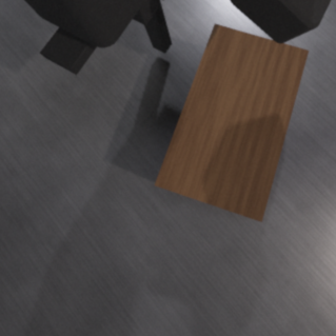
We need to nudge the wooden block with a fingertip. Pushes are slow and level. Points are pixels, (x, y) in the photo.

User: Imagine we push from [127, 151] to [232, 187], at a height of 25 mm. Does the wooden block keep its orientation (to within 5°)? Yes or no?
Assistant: No
